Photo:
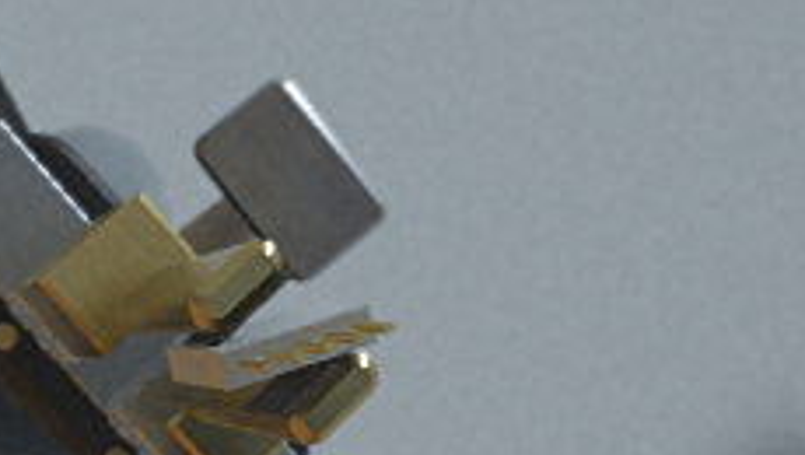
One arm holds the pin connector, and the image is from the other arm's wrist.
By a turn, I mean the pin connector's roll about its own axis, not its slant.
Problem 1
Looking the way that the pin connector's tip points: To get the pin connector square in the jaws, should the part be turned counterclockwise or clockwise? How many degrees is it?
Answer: clockwise, 26 degrees
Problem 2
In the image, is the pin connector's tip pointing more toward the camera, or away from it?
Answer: toward
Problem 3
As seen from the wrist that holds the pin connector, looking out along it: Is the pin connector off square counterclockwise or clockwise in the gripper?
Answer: counterclockwise
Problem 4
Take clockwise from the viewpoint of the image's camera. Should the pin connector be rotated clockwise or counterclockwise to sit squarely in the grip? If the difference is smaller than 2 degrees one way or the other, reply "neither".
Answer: counterclockwise
